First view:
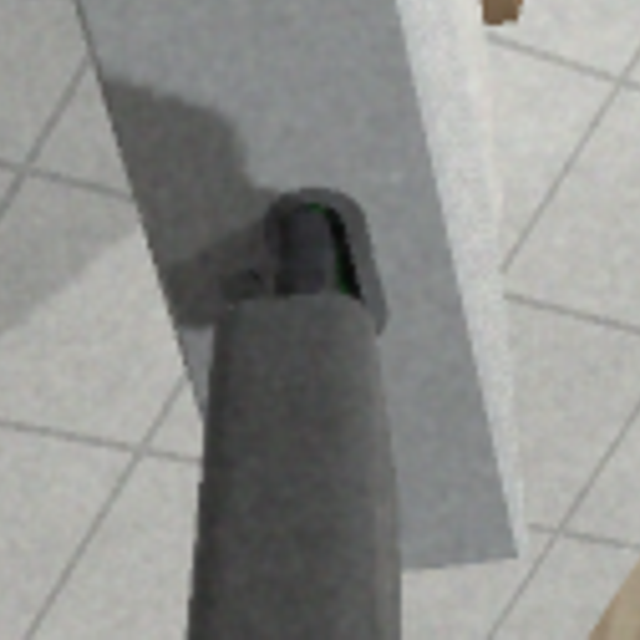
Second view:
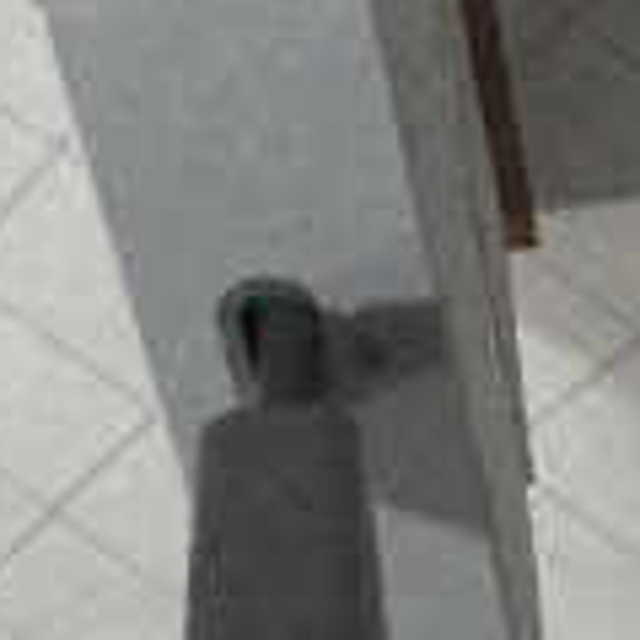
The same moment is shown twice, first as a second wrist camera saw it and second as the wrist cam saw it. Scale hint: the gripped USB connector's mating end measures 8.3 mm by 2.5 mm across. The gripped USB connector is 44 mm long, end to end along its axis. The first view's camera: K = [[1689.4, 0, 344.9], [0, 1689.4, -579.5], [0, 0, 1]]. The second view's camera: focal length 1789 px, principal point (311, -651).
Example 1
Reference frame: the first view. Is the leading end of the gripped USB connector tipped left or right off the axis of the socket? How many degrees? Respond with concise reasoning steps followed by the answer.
Leading end at (311, 270)
10 mm back along its center line: (306, 465)
If it were straight, that would be at (306, 465)
The difference has a component of 0.0 px left
At about 23.46 px/mm, that's 0.0 / 23.46 = 0.0 mm
Its back end leans asin(0.0 / 10) = 0° that way
=> 0°
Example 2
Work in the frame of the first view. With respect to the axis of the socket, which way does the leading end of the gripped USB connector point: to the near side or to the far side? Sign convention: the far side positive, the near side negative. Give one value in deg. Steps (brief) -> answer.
Leading end at (311, 270)
10 mm back along its center line: (306, 465)
If it were straight, that would be at (306, 465)
The difference has a component of 0.0 px to the far side
At about 16.56 px/mm, that's 0.0 / 16.56 = 0.0 mm
Its back end leans asin(0.0 / 10) = 0° that way
=> 0
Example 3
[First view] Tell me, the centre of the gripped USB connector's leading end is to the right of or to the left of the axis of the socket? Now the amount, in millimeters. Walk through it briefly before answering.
Leading end at (311, 270), socket at (326, 270)
Gap along the axis ≈ 0.1 mm
Pushed straight in, it lands at (311, 268)
Its miss has a component of 14.8 px left
Scale that way ≈ 20.73 px/mm
Offset = 14.8 / 20.73 = 0.7 mm
=> Left, 0.7 mm
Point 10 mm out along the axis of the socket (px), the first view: (323, 465)
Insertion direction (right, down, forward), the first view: [0.00, -0.36, 0.93]
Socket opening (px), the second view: (279, 360)
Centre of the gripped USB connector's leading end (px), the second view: (294, 366)
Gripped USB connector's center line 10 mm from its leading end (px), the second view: (292, 580)
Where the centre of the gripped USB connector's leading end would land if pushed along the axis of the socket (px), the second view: (295, 363)
